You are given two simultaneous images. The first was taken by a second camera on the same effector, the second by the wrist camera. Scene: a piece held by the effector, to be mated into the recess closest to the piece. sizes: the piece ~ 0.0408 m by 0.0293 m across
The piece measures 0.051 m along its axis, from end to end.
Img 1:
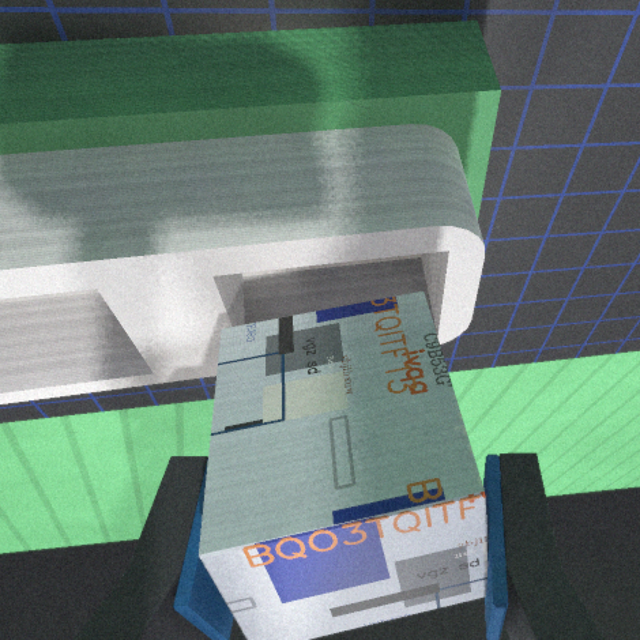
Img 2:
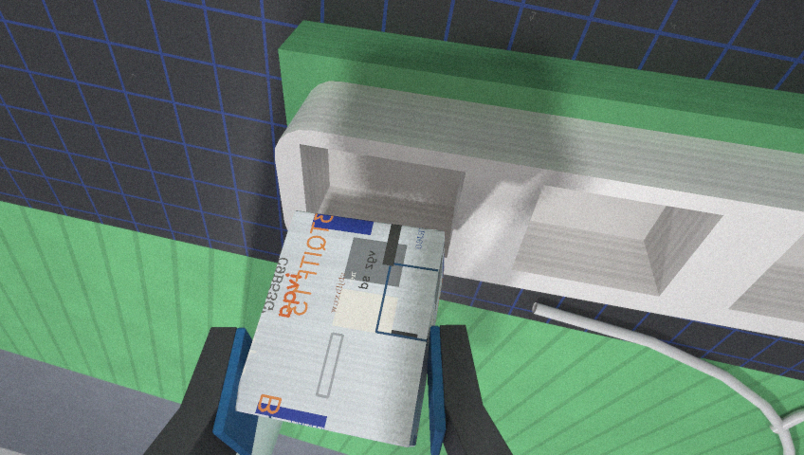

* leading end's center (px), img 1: (337, 361)
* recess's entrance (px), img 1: (339, 310)
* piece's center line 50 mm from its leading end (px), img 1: (361, 572)
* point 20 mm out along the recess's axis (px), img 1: (349, 389)
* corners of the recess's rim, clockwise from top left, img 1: (212, 276), (449, 250), (437, 337), (246, 361)
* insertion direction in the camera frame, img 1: [-0.19, -0.84, 0.51]
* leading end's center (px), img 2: (375, 242)
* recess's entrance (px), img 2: (379, 205)
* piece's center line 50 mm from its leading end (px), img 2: (332, 424)
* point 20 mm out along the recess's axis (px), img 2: (364, 252)
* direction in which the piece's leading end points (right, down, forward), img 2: [0.19, -0.89, 0.41]
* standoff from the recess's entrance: 13.9 mm
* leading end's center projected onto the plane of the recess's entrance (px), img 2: (384, 210)
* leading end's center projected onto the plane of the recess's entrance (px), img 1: (331, 307)
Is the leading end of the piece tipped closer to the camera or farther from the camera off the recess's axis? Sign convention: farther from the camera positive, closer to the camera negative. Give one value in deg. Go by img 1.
21
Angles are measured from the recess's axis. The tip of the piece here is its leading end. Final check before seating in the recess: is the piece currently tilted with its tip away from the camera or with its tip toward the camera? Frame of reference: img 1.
It is tilted with its tip 21° away from the camera.
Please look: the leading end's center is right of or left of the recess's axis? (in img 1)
left
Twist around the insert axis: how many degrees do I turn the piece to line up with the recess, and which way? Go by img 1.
5°, clockwise
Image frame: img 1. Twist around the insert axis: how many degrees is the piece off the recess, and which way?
5°, counterclockwise
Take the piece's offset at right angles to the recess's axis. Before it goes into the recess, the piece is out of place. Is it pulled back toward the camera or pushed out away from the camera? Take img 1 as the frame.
Pulled back
